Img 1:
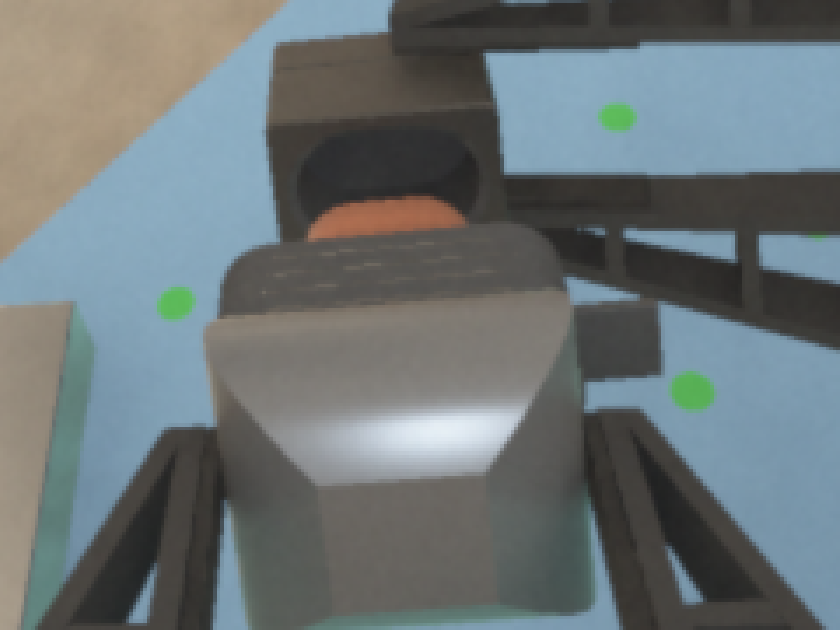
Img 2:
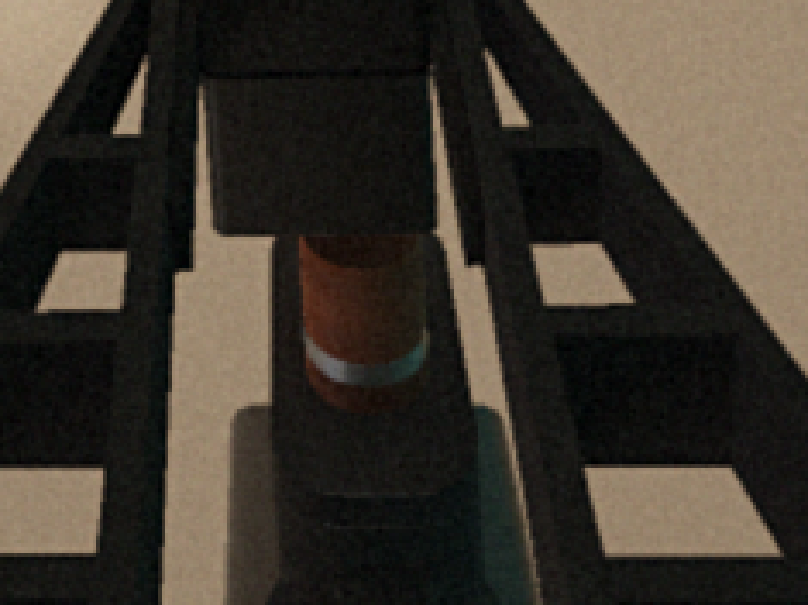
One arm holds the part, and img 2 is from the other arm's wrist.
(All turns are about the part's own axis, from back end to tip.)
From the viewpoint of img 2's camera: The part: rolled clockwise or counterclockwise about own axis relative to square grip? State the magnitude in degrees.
clockwise, 3°
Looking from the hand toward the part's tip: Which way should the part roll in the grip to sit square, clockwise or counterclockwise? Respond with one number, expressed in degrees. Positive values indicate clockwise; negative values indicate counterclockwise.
3
